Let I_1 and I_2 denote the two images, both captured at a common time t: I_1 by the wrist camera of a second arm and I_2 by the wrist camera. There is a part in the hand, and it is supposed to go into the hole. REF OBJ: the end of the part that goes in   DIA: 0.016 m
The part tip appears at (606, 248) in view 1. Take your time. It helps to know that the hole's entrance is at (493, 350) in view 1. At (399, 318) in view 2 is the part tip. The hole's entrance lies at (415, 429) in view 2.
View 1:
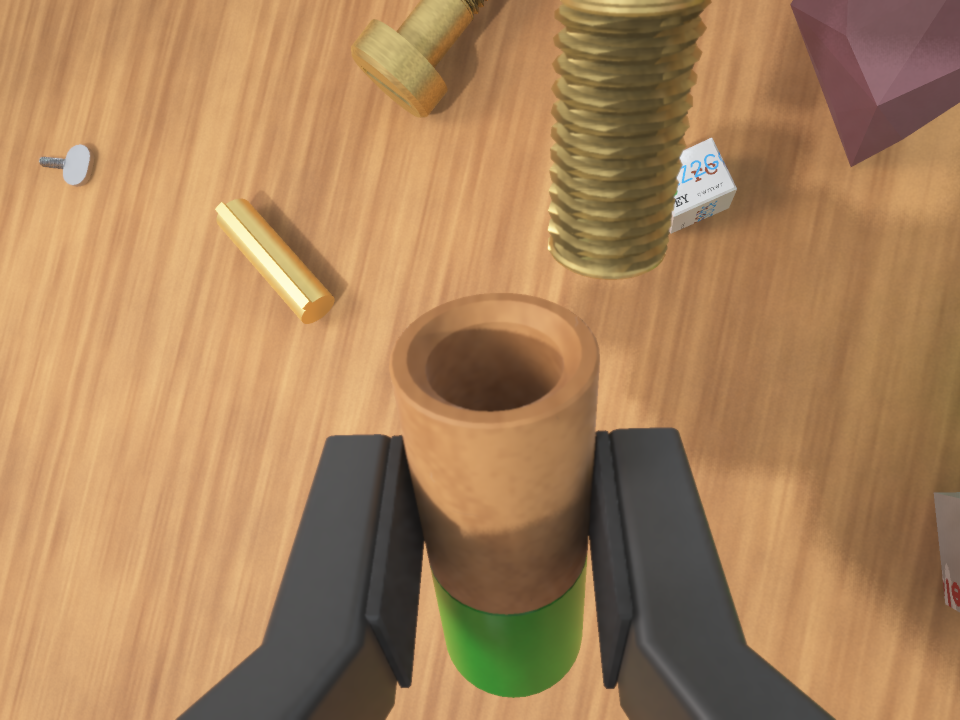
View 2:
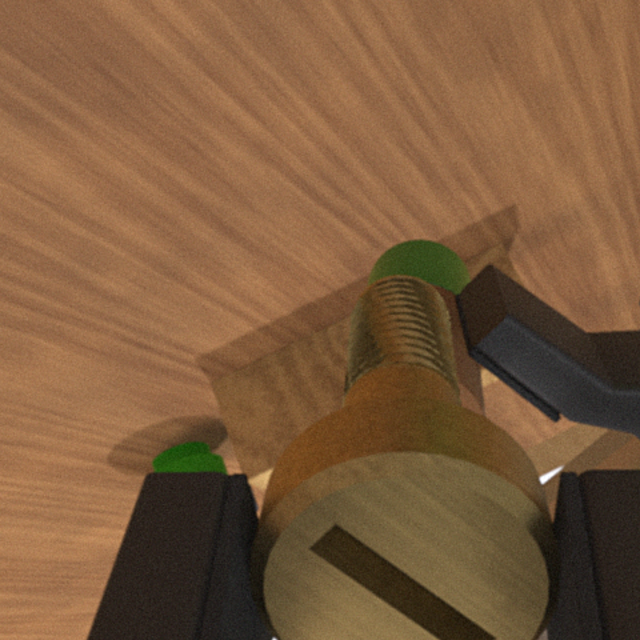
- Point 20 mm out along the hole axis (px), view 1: (482, 193)
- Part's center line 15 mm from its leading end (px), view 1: (617, 140)
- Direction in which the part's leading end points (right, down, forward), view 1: [0.04, 0.75, 0.66]
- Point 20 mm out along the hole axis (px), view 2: (413, 497)
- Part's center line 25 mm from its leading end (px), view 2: (401, 394)
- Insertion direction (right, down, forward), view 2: [0.07, -0.45, 0.89]
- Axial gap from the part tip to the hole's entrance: 2.9 mm
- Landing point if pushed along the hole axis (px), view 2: (400, 311)
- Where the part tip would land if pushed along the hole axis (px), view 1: (605, 267)

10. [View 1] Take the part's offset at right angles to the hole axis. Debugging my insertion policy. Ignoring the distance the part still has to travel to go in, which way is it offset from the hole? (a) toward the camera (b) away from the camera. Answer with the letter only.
b

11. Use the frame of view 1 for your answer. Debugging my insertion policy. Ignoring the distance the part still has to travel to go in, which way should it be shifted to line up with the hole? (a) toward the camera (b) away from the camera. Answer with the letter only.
a

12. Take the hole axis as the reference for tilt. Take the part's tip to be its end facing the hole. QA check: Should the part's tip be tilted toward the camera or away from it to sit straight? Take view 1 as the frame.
The tip should be tilted 2° toward the camera.

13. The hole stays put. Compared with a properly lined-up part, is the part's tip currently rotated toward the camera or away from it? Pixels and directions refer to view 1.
The tip is rotated 2° away from the camera.

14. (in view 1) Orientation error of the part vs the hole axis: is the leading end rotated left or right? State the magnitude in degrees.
2° left

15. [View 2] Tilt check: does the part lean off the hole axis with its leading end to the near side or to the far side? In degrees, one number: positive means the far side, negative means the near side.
0
